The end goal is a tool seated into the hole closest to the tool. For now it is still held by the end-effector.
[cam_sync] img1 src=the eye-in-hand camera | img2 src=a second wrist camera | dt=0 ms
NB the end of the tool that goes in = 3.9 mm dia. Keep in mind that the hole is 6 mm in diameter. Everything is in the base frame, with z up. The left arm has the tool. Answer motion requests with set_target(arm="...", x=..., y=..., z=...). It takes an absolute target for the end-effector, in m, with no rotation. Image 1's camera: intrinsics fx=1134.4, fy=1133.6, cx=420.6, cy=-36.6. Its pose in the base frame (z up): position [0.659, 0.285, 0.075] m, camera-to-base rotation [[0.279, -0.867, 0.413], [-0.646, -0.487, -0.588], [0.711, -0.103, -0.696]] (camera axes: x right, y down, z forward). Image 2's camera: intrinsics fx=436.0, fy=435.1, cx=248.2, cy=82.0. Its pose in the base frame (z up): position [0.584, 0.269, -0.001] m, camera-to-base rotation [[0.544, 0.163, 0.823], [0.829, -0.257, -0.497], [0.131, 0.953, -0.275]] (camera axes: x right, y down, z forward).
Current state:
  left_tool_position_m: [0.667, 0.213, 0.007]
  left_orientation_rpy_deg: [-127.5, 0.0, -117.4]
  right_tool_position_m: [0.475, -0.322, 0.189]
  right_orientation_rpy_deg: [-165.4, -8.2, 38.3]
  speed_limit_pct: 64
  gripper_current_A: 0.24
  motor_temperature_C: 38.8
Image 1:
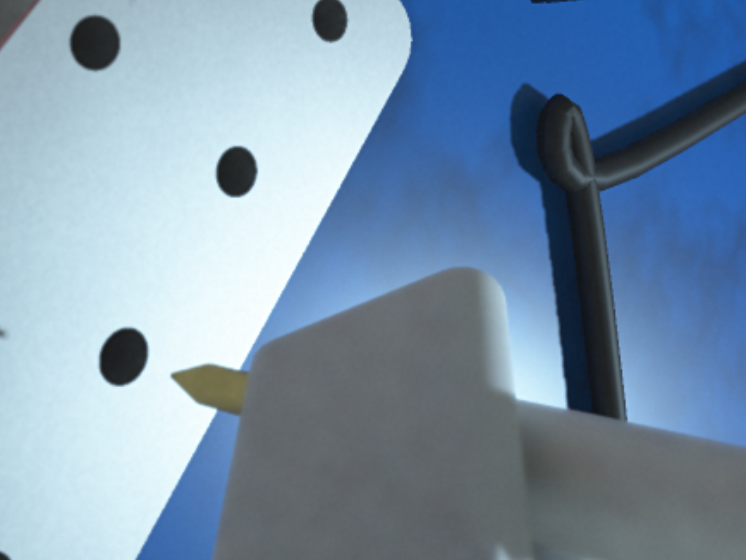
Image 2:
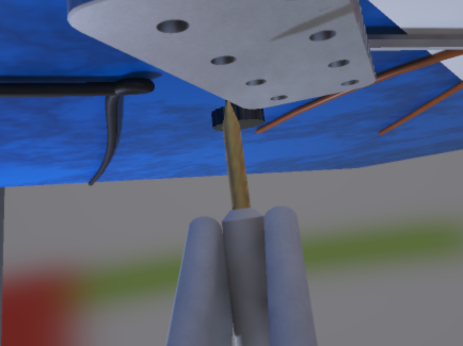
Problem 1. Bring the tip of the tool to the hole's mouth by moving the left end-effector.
set_target(arm="left", x=0.668, y=0.213, z=-0.003)
